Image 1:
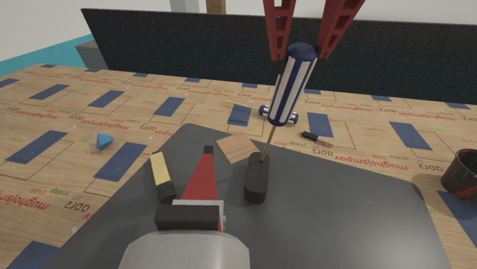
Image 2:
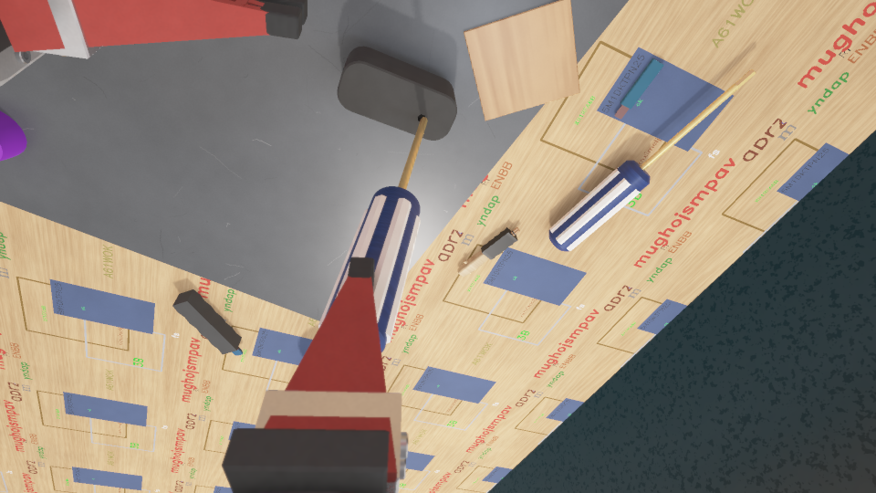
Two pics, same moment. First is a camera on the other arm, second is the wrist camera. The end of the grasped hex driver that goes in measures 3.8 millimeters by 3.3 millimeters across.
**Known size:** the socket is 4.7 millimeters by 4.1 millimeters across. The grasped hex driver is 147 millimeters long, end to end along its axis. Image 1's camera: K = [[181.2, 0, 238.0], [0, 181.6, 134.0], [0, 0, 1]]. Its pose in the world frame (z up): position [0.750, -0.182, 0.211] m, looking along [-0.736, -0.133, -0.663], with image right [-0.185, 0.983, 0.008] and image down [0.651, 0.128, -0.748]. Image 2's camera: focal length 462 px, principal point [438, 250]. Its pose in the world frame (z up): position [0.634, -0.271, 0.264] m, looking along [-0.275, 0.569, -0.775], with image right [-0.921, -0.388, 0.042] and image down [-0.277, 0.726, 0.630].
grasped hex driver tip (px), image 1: [261, 160]
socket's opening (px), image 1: [261, 161]
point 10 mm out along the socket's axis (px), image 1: [262, 156]
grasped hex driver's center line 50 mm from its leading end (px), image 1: [270, 136]
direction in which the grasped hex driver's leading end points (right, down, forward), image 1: [-0.10, 0.63, 0.77]
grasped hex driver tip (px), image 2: [424, 119]
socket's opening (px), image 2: [421, 118]
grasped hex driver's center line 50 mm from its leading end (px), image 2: [407, 170]
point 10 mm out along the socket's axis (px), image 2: [421, 126]
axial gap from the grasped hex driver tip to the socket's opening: 0.4 mm
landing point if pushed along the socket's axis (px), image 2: [424, 119]
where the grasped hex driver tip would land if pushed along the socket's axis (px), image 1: [261, 160]
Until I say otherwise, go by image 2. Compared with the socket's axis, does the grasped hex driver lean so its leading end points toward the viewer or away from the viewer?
toward
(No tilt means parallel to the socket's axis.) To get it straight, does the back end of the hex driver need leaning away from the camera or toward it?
Toward the camera
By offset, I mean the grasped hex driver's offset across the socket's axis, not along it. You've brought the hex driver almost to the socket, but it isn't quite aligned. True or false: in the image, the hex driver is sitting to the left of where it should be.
False
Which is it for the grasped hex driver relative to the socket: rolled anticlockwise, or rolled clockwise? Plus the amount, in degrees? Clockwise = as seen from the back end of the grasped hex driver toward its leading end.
Unclear from this view: probably between 5° anticlockwise and 40° anticlockwise. I'd look again from closer, or from another side.
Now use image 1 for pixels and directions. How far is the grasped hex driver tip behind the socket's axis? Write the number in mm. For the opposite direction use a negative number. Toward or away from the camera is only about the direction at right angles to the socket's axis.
1.6
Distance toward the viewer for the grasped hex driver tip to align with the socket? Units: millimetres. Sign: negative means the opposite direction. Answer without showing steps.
1.6
